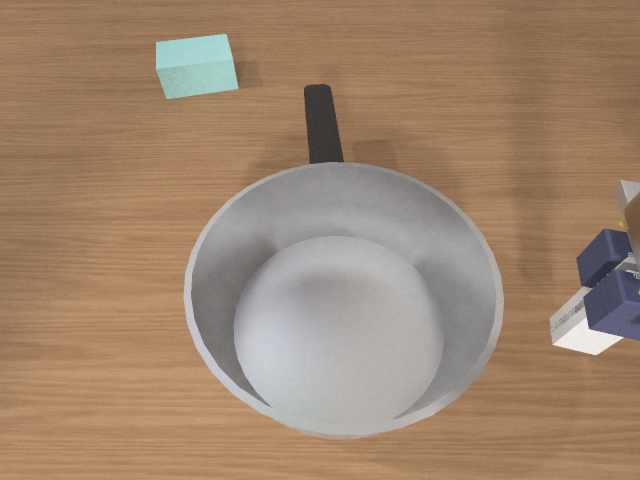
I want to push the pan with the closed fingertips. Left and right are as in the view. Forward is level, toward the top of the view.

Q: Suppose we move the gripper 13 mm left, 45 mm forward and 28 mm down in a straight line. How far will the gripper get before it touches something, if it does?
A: All the way
